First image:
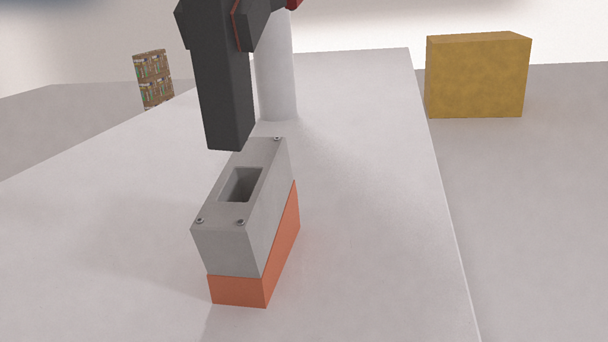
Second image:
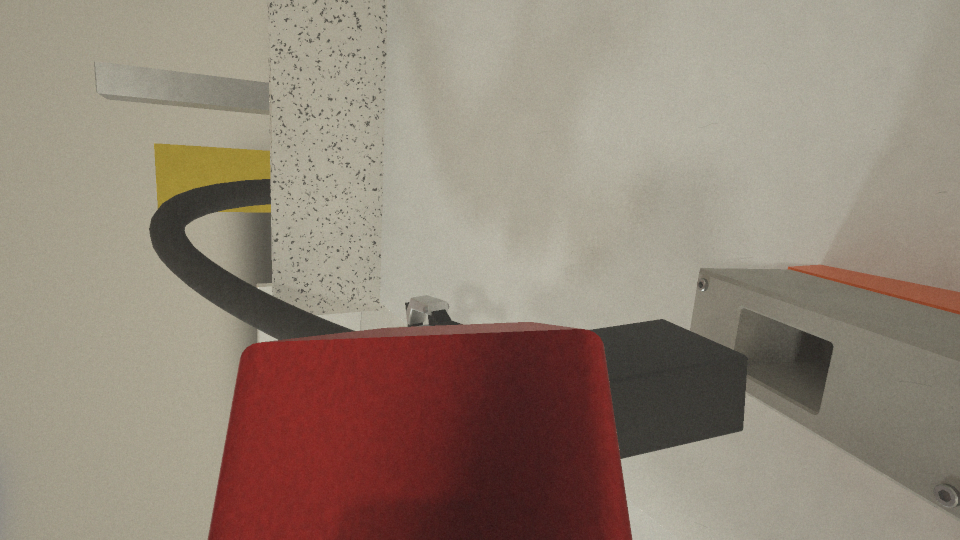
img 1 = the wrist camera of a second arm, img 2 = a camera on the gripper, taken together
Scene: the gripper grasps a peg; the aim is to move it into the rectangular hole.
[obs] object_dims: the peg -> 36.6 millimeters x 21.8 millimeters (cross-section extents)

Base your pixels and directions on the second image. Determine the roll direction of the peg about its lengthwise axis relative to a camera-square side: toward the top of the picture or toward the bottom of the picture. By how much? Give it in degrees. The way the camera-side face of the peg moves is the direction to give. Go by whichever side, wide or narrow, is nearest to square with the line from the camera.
28° down
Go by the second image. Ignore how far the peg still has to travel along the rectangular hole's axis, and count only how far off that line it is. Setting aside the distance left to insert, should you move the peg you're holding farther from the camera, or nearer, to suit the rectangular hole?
Farther
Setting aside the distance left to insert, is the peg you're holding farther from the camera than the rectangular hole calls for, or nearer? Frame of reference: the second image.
Nearer
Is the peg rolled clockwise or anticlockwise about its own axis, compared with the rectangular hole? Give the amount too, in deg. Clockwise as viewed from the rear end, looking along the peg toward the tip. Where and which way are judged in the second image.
2° anticlockwise
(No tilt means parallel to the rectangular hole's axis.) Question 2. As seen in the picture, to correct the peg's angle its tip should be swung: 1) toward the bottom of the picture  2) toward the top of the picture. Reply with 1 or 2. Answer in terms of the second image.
1
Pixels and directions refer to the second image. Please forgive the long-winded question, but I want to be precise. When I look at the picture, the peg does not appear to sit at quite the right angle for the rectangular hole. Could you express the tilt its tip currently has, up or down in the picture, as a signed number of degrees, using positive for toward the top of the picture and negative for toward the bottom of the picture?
+7°
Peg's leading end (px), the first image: (232, 136)
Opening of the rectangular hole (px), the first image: (240, 183)
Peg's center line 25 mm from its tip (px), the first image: (228, 101)
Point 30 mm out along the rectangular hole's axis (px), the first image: (230, 147)
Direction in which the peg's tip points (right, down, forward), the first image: [0.01, 0.81, 0.59]
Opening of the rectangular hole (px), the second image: (774, 355)
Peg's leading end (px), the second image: (700, 369)
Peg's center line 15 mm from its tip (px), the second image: (657, 377)
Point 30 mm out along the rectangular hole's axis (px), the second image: (696, 358)
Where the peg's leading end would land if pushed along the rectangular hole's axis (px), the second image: (792, 365)
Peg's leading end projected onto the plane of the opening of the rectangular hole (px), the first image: (243, 176)
